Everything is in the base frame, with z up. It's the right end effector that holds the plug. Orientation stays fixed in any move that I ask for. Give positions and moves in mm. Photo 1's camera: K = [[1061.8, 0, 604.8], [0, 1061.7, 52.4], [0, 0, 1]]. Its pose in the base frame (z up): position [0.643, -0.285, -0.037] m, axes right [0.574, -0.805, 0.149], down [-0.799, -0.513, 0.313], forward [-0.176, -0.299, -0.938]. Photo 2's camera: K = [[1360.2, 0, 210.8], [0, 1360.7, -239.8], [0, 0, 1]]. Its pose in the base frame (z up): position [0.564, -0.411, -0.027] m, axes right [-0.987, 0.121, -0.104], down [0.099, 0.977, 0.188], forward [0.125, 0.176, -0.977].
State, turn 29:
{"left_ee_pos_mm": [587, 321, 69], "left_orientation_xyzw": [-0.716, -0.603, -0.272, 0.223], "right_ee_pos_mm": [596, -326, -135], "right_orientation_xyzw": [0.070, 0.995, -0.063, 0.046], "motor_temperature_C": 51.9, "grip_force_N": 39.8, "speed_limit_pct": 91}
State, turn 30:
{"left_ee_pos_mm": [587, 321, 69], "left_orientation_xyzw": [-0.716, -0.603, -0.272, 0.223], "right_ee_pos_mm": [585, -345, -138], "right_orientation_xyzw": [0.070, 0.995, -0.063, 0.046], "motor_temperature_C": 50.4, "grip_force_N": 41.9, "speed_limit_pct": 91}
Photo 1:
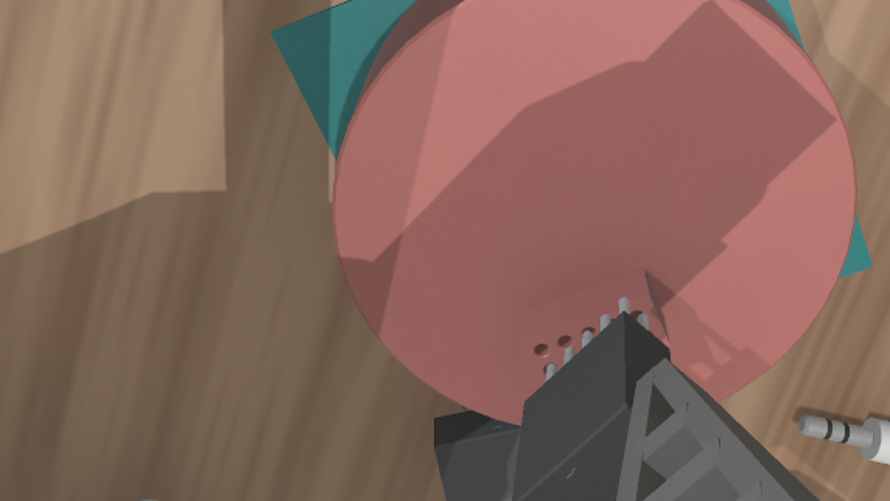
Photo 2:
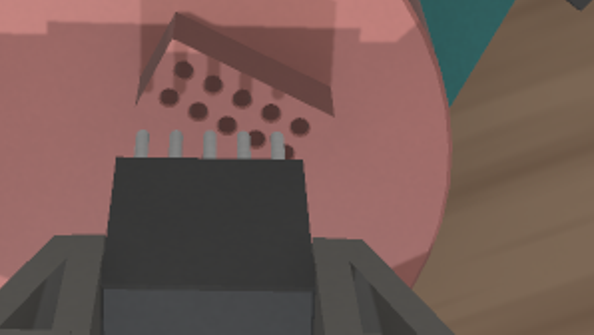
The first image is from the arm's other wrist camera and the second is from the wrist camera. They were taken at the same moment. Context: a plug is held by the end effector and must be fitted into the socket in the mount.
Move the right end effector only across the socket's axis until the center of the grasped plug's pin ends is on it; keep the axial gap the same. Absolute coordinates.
[582, -347, -138]

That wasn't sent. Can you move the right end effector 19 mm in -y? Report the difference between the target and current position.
[0, -19, 0]

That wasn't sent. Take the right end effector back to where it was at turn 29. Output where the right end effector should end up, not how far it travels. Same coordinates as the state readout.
[596, -326, -135]

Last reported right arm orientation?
[0.070, 0.995, -0.063, 0.046]
